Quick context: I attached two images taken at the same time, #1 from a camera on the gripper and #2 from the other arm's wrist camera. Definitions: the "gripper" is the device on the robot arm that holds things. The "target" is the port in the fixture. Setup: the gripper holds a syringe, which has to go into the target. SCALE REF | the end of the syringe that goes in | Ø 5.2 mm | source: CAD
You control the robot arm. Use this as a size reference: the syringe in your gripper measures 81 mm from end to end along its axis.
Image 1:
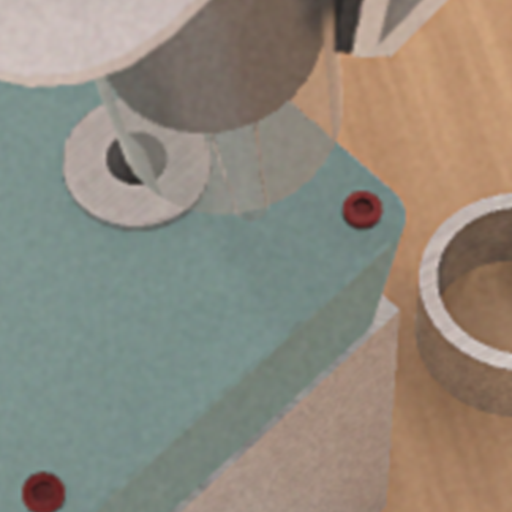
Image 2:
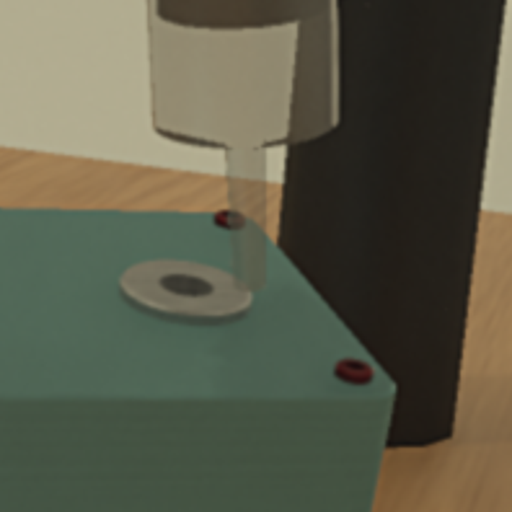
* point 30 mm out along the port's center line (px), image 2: [215, 84]
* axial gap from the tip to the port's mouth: 7.8 mm
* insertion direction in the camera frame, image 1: [-0.02, 0.34, 0.94]
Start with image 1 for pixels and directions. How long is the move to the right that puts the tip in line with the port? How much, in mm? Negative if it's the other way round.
-14.2
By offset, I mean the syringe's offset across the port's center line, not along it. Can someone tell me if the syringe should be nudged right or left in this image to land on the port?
It should be nudged left.
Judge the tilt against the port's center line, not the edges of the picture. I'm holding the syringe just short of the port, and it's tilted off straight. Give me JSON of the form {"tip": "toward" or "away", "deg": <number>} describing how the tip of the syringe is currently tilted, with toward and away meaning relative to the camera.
{"tip": "away", "deg": 4}
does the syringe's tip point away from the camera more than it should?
yes
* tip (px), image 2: [249, 286]
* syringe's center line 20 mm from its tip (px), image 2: [244, 141]
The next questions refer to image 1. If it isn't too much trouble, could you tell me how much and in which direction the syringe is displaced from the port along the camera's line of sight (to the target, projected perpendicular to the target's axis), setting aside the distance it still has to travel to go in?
10.6 mm toward the camera
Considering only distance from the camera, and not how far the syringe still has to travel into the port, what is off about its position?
It is too close to the camera
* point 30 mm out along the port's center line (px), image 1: [130, 8]
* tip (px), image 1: [251, 205]
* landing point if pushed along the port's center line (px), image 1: [247, 236]
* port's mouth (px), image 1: [136, 158]
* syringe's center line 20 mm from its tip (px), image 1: [232, 123]
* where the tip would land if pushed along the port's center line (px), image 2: [240, 339]
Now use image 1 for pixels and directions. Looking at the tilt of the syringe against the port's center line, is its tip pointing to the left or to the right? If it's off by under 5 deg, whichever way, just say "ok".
right
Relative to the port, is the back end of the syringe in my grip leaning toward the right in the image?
No
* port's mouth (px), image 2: [186, 285]
